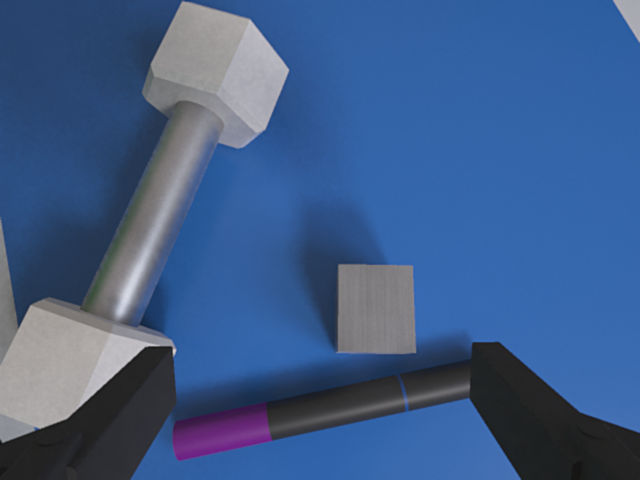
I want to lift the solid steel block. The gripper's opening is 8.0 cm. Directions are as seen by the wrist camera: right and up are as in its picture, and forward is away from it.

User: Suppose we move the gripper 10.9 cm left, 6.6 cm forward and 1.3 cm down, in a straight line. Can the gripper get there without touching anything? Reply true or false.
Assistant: false

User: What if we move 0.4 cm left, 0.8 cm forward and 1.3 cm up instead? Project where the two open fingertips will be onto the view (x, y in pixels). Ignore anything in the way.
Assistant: (171, 322) and (447, 319)

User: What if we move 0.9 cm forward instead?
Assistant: (184, 366) and (460, 362)

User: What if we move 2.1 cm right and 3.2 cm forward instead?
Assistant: (265, 347) and (499, 344)

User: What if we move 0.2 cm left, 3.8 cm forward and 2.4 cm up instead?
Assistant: (205, 275) and (430, 272)

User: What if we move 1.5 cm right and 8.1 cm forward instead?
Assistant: (266, 320) and (442, 318)

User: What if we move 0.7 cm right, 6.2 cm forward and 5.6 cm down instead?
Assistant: (242, 466) and (437, 463)

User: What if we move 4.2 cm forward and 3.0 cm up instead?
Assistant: (212, 256) and (431, 253)
